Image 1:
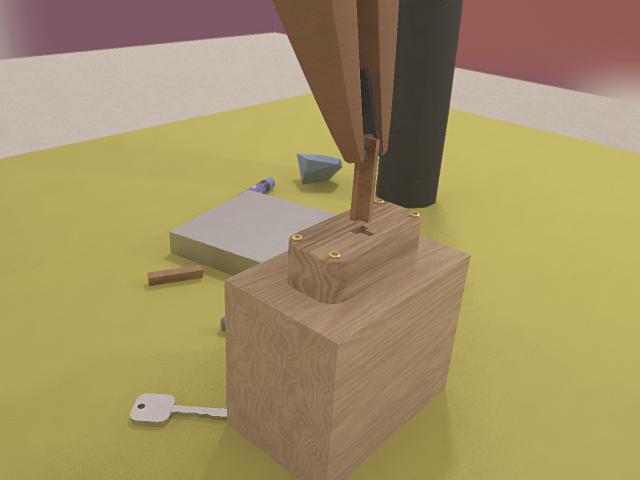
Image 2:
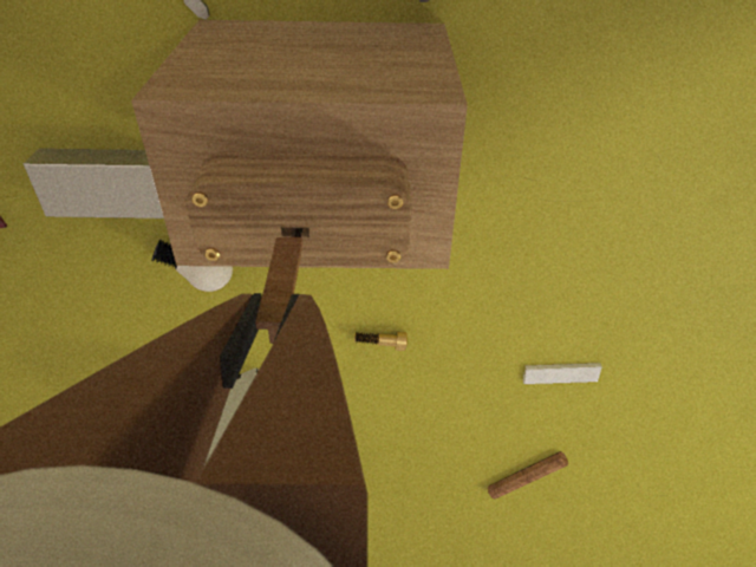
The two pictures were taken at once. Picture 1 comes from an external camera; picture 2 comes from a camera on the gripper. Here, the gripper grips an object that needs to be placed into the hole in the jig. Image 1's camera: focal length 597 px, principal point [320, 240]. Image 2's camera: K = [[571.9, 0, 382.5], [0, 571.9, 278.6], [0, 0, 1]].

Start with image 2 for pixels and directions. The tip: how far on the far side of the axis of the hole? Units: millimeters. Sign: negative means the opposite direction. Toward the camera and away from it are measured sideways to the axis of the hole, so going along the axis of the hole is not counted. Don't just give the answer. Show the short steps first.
Image 2: tip at [290, 247], hole at [296, 238]
Image 1: tip at [362, 219], hole at [363, 231]
Let g be the gap along the axis, d the offset away from image 2's camera, and s the offset to the right in image 2
s ≈ -1.2 mm
In image 2 it looks 3.3 mm out along the axis: 0.6 g + 0.8 d = 3.3
In image 1 it looks 5.4 mm out along the axis: 0.9 g - 0.33 d + 0.29 s = 5.4
Solving: g = 6.2 mm, d = -0.5 mm
Final answer: -0.5

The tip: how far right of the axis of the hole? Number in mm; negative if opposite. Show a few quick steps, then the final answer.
Tip at [290, 247], hole at [296, 238]
Gap along the axis ≈ 6.2 mm
Pushed straight in, it lands at [292, 236]
Its miss has a component of 3.5 px left
Scale that way ≈ 3.0 px/mm
Offset = 3.5 / 3.0 = 1.2 mm
Final answer: -1.2

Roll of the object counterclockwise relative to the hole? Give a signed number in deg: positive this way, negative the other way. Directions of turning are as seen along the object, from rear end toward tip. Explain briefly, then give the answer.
Across its tip, its midline runs from [277, 247] to [303, 248]
Matched to the hole, that would run from [277, 247] to [303, 248]
So it's rolled about 0°
Final answer: 0
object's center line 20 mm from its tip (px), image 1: [366, 179]
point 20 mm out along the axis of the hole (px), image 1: [367, 192]
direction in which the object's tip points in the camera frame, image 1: [-0.06, 0.89, 0.45]
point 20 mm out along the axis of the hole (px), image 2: [288, 276]
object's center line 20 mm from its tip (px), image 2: [282, 287]
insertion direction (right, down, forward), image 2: [0.00, -0.64, 0.77]
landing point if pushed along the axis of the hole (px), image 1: [361, 231]
